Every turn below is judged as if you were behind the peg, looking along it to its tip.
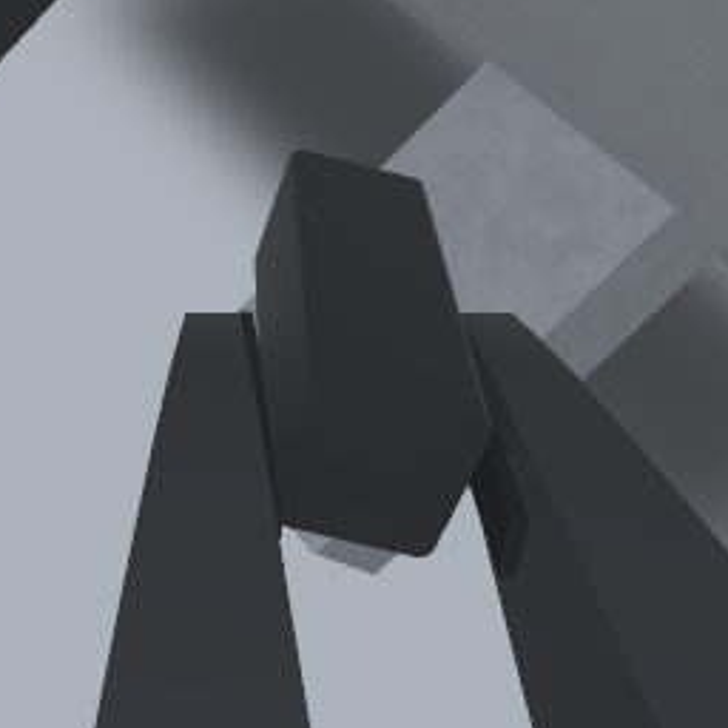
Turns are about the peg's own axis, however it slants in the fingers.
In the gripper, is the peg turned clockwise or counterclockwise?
clockwise
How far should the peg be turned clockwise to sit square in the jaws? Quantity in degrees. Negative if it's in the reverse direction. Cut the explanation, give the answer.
-14
